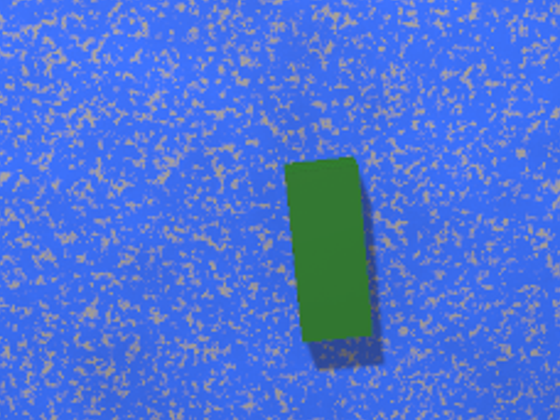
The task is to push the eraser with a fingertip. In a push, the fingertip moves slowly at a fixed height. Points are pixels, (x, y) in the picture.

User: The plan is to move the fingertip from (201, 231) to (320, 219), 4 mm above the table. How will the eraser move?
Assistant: It slides, and turns clockwise by about 30° (seen from above).
